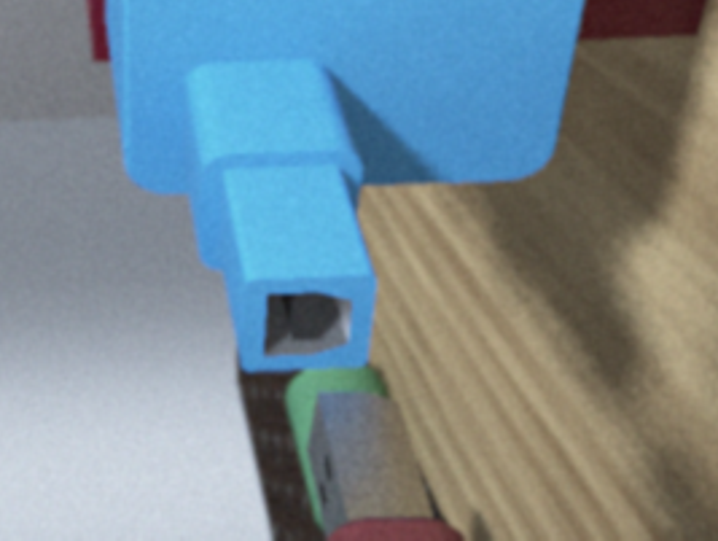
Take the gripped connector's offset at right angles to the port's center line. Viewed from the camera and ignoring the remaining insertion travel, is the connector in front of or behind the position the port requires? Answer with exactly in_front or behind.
behind

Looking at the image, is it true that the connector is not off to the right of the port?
No
